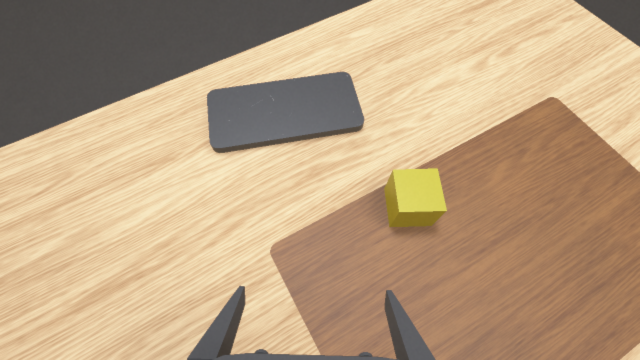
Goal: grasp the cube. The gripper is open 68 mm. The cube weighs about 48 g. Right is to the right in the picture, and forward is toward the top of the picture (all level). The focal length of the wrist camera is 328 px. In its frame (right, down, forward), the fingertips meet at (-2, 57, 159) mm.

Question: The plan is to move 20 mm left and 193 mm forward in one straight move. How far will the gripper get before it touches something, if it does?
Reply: All the way
